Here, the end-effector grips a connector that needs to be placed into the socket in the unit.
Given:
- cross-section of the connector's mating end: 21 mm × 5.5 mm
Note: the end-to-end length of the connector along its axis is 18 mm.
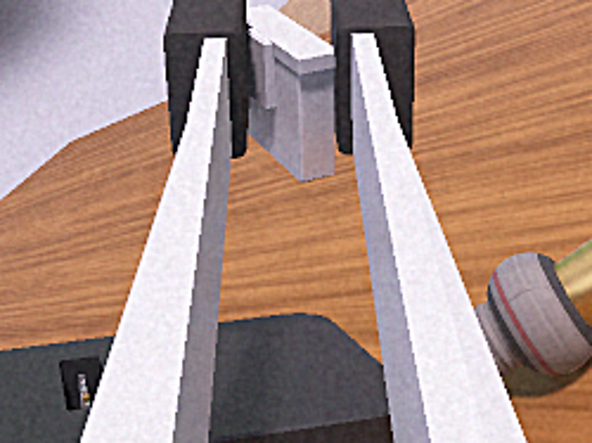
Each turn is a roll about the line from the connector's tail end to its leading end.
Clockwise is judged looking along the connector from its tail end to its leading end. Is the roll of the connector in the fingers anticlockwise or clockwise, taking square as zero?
anticlockwise
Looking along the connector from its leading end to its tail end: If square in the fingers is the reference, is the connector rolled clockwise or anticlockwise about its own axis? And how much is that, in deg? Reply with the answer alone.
clockwise, 25.0 degrees
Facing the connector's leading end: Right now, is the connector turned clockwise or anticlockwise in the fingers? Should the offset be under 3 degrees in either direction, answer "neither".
clockwise
